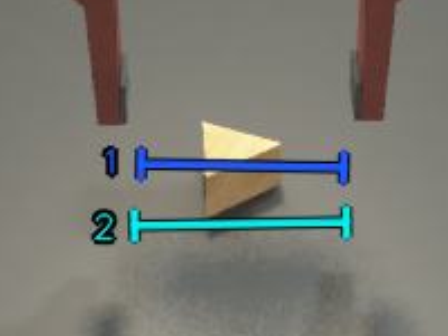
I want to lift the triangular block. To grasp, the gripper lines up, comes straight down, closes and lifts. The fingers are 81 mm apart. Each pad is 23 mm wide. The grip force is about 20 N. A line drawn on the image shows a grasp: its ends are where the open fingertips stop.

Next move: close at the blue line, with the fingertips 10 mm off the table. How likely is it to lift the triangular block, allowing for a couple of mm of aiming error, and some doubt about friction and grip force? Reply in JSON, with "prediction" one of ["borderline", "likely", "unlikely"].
{"prediction": "likely"}
